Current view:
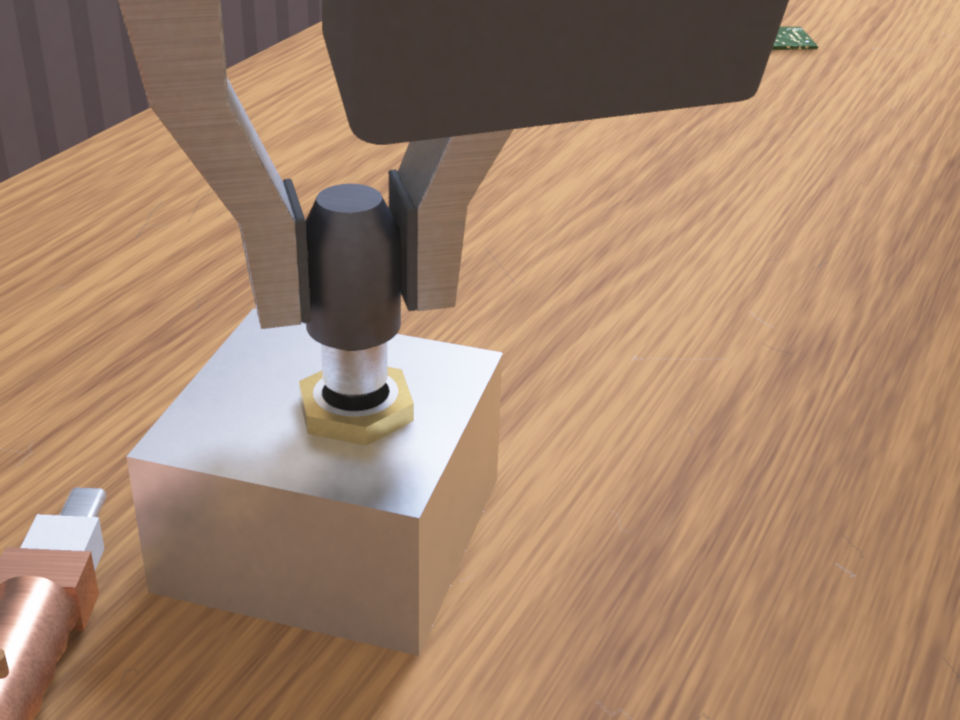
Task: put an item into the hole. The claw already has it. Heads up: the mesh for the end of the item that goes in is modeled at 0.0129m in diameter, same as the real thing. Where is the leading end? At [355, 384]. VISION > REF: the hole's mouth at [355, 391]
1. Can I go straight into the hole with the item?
Yes. It's lined up and straight, so guide it straight in.
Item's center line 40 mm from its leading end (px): [349, 202]
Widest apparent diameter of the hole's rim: 69 px
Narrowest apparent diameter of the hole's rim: 39 px
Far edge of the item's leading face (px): [355, 371]
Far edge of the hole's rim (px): [355, 372]
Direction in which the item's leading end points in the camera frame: [-0.03, 0.84, 0.55]
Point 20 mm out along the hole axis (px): [352, 305]
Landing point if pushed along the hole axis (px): [355, 391]
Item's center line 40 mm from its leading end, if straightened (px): [349, 202]
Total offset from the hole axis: 0.0 mm
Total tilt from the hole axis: 0°
